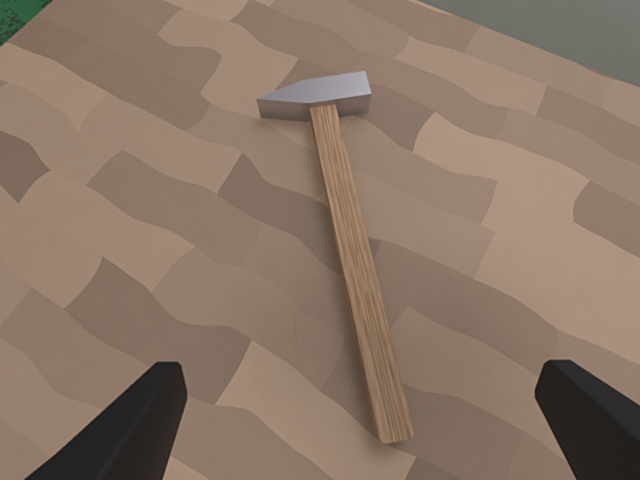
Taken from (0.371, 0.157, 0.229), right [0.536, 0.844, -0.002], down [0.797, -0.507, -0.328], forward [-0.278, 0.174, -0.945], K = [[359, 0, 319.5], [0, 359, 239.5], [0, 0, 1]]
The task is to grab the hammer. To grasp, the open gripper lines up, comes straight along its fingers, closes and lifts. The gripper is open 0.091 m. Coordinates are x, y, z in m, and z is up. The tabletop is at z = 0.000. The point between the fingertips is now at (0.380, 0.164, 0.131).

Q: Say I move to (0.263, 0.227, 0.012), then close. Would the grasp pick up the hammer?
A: Yes
